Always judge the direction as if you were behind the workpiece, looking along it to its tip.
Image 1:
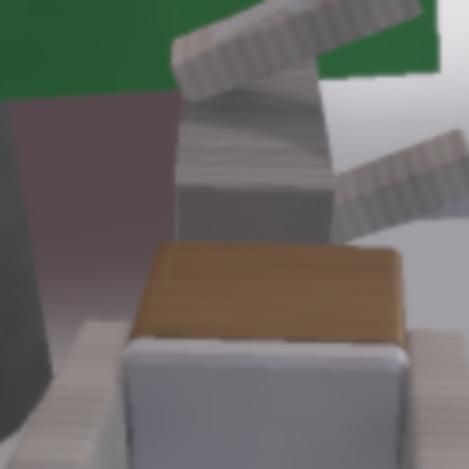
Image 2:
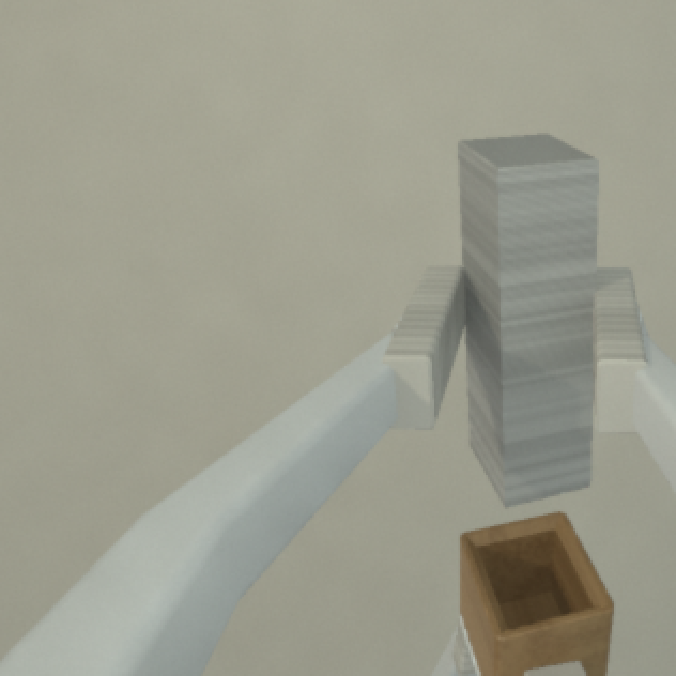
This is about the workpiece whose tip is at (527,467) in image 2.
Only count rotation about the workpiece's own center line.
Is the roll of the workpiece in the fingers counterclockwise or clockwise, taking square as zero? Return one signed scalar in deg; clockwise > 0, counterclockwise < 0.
-24.1
